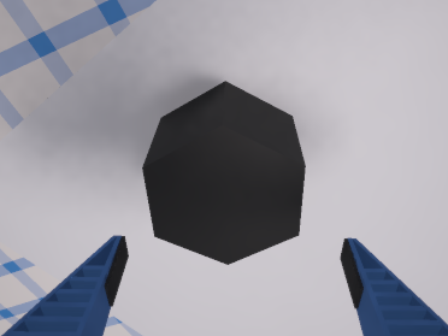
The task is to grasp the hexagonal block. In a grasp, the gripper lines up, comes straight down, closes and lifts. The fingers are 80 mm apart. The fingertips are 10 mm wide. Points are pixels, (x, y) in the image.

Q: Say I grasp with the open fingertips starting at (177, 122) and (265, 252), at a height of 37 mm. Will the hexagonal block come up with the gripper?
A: Yes.
